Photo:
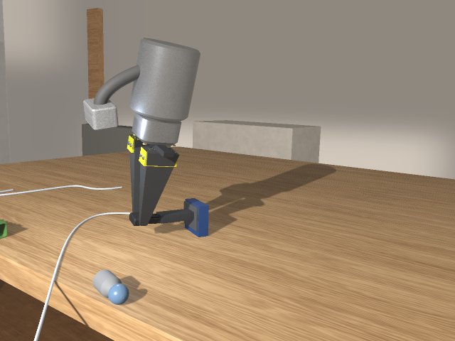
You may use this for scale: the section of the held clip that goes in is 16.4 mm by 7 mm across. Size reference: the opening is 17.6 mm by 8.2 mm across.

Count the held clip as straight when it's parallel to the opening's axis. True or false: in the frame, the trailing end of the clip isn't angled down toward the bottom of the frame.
True

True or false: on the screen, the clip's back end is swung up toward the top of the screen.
True
